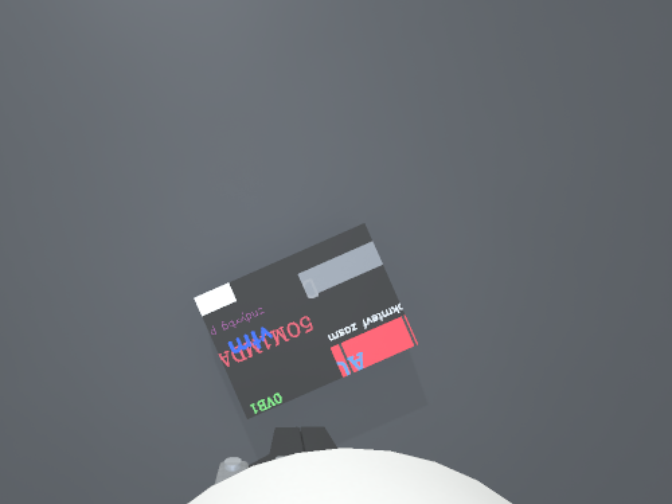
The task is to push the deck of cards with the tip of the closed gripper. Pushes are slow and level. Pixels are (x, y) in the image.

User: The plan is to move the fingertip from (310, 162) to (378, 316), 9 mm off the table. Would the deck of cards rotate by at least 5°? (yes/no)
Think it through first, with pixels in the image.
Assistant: In the image, it goes mostly down.
The center of mass is at (304, 318).
The push's line passes right of the center of mass.
Pushing down, right of the center of mass, turns it clockwise.
Answer: yes
